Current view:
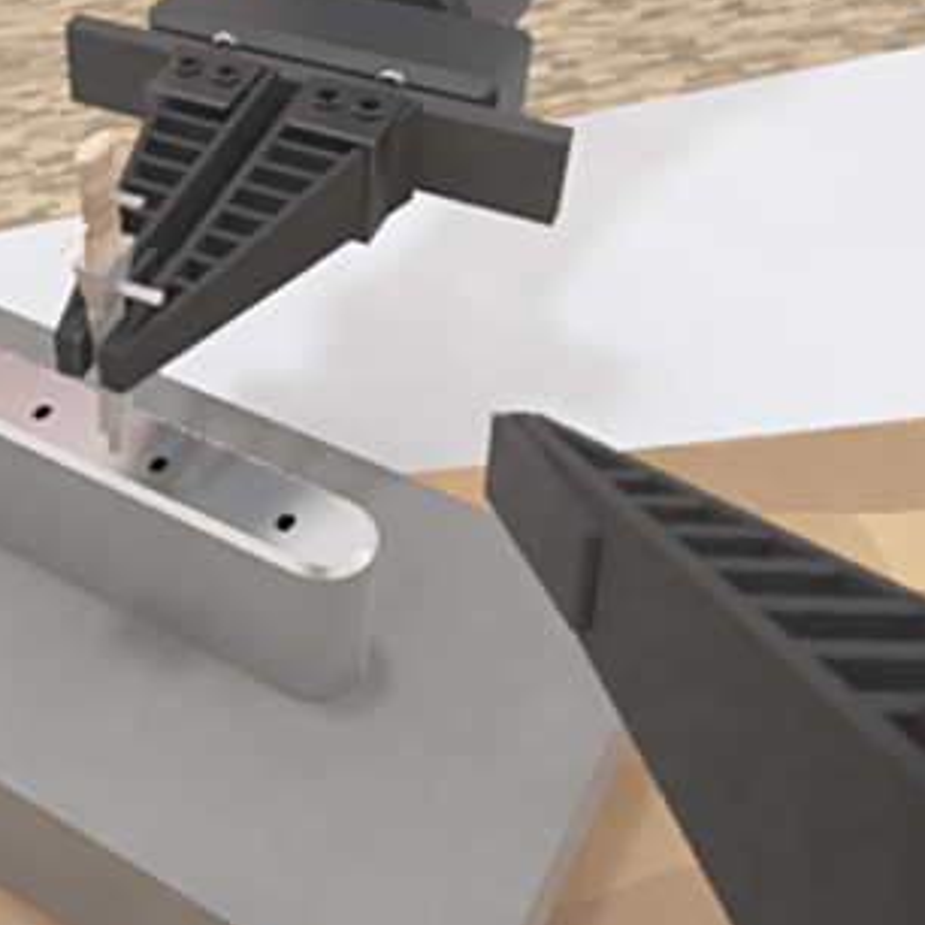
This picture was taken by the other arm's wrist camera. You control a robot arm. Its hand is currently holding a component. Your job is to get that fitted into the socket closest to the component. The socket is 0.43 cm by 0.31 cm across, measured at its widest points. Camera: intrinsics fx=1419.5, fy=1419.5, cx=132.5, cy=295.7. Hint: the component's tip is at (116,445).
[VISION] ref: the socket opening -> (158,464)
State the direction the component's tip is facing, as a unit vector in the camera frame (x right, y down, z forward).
[0.04, 0.77, 0.63]
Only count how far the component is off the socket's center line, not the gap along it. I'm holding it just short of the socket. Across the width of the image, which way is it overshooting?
To the left.
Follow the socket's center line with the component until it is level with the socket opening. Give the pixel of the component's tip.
(119,483)
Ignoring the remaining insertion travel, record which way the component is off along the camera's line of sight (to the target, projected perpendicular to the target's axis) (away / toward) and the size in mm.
Toward, 4 mm
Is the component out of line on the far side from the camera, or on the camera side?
On the camera side, 4 mm.
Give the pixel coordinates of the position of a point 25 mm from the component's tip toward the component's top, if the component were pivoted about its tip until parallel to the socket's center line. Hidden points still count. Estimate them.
(108,333)
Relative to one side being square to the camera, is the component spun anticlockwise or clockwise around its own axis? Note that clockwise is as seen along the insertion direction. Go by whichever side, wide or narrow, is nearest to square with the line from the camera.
clockwise
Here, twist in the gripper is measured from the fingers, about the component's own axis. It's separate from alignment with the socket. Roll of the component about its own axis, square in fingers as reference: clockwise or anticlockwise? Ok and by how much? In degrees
Unclear from this view: somewhere between 27° clockwise and 15° anticlockwise. A closer look or another angle would help.
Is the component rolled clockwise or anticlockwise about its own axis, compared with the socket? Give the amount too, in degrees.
Can't tell exactly from this view: somewhere between 19° clockwise and 23° anticlockwise. A closer look or another angle would help.
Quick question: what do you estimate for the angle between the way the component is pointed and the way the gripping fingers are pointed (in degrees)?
90
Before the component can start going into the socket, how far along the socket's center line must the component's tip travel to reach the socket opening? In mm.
9 mm
